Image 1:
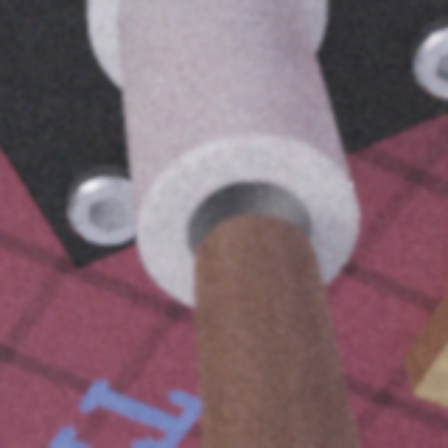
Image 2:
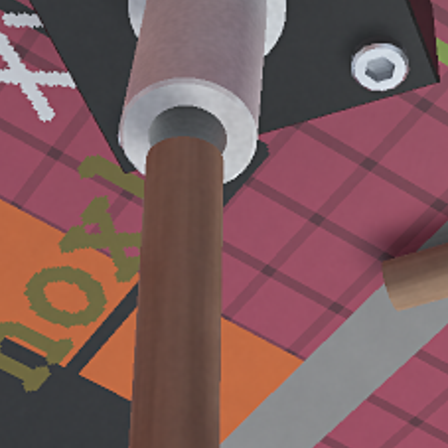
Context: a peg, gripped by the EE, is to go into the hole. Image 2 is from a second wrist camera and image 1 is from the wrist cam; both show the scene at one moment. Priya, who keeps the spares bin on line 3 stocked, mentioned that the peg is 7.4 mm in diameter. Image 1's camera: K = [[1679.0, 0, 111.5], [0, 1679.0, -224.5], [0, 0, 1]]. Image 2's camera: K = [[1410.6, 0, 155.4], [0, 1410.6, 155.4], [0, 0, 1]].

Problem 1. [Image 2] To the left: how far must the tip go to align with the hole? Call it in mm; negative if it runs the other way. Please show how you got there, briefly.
Tip at (184, 161), hole at (187, 137)
Gap along the axis ≈ 3.7 mm
Pushed straight in, it lands at (188, 138)
Its miss has a component of 0.5 px to the right
Scale that way ≈ 10.34 px/mm
Offset = 0.5 / 10.34 = 0.0 mm
Answer: 0.0
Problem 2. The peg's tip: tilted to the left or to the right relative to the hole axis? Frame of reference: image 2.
Left
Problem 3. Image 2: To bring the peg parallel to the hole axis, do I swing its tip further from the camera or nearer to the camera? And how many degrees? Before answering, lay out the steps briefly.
If it were straight, the peg would be seen about 37° from end-on
It's seen about 51° from end-on
Its rear end leans 51 - 37 = 14° further from the camera, so its tip points nearer to the camera
Answer: 14 degrees further
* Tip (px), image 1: (256, 273)
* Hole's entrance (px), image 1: (249, 232)
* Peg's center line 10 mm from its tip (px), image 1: (268, 361)
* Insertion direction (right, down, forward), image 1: [-0.05, -0.40, 0.91]
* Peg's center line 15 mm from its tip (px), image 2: (179, 294)
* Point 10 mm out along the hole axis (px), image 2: (178, 202)
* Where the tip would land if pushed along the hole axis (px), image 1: (248, 231)
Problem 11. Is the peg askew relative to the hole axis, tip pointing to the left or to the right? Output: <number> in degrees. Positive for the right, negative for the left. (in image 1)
1
